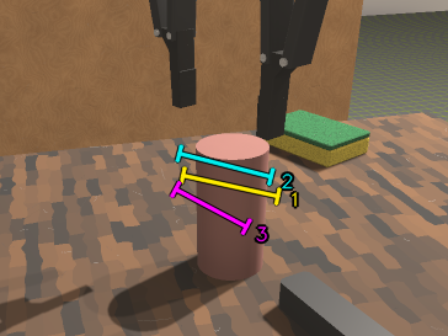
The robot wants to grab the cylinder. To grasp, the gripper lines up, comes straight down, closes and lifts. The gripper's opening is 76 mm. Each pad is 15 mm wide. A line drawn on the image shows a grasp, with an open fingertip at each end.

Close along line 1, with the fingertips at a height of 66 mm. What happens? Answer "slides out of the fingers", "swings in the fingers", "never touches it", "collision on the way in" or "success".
success
